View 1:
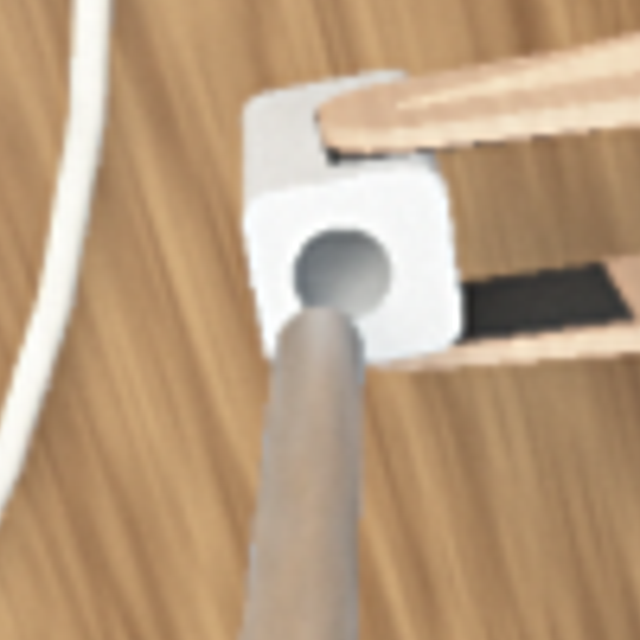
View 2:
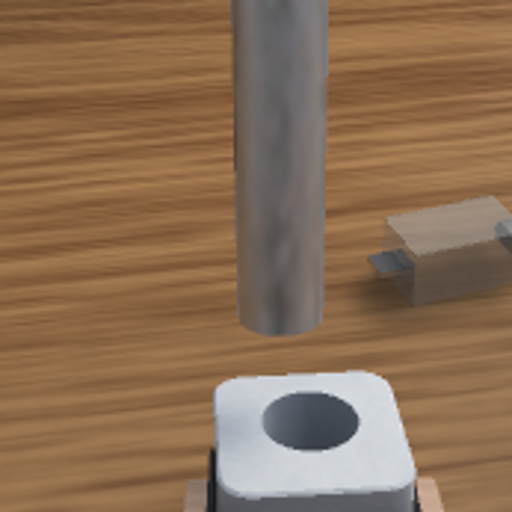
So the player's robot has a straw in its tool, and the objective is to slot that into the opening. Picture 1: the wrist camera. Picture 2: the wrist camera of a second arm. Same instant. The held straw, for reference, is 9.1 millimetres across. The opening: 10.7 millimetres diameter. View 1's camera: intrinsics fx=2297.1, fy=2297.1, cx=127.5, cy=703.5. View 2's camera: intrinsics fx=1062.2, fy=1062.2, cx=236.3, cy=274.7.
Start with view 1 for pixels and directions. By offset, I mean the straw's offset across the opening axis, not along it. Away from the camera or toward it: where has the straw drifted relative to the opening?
Away from it

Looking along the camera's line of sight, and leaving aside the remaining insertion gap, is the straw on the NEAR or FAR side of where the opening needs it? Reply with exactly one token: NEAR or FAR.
FAR

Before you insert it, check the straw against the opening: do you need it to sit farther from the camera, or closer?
Closer

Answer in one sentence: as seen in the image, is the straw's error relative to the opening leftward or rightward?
Its error is leftward.

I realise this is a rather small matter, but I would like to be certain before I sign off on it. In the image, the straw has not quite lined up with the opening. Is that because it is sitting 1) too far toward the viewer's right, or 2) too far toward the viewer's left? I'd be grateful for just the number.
2

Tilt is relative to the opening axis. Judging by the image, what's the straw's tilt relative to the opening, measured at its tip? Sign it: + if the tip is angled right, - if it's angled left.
4°

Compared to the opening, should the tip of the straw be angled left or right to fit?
Left.

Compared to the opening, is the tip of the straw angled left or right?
Right.
